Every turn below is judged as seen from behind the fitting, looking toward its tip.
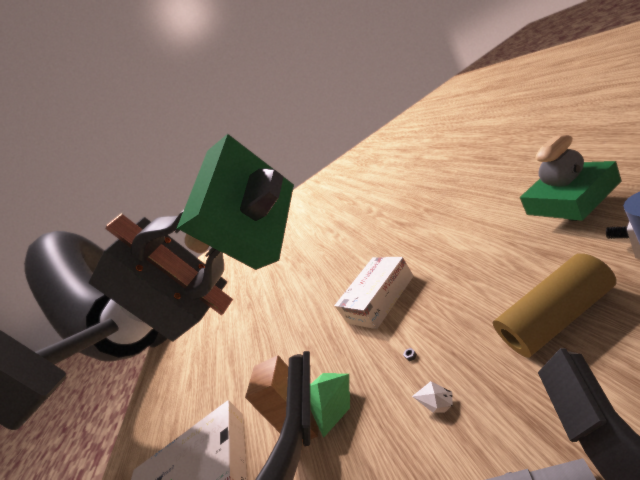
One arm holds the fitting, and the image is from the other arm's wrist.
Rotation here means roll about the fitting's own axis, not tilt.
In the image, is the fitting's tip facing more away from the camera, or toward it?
toward
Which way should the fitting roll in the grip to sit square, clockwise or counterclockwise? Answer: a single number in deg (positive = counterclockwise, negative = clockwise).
19.8
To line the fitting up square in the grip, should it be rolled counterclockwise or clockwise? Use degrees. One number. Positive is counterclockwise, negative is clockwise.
19.8
